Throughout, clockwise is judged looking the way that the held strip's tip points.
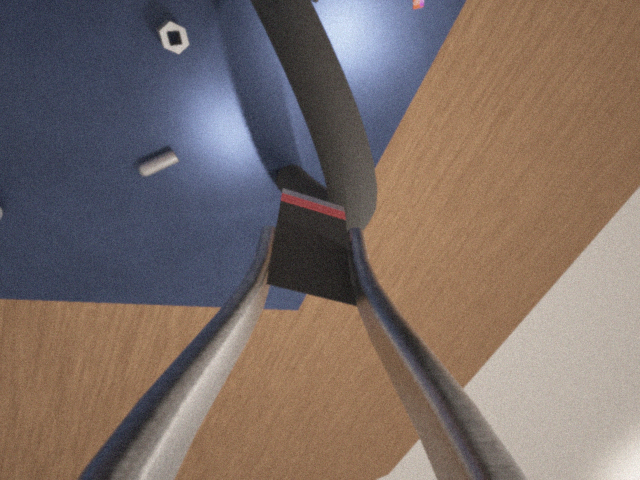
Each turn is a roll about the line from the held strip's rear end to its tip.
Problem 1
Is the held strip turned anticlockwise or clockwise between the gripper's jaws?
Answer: Clockwise
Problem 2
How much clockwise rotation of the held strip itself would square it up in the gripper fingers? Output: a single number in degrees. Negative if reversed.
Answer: -17.8
